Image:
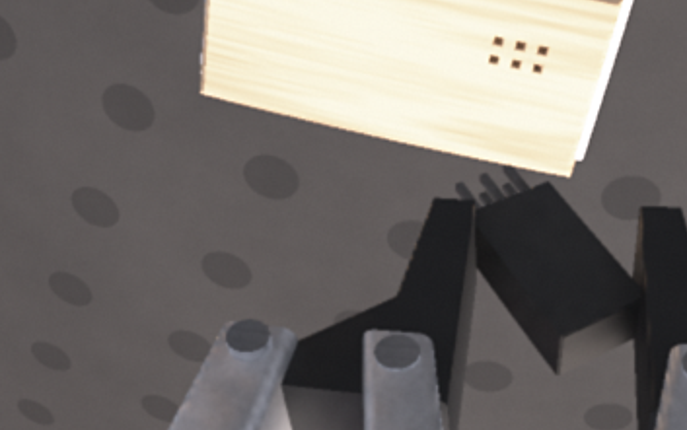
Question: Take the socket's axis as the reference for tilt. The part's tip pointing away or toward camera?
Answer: toward

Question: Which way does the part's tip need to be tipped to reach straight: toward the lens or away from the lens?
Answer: Away from the lens, by 3°.

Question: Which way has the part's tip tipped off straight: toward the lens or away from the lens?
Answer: Toward the lens, by 3°.

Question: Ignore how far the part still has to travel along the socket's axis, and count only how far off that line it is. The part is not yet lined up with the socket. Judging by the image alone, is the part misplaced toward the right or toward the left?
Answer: Toward the left

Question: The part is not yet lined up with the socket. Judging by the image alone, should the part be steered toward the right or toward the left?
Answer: Toward the right

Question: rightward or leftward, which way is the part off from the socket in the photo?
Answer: leftward

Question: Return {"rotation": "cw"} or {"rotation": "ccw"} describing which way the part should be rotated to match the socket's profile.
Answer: {"rotation": "cw"}

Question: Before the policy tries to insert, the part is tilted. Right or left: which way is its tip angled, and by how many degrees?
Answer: Left, 34 degrees

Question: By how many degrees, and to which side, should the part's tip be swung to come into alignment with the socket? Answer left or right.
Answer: 34 degrees, right

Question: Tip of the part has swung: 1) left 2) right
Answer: 1
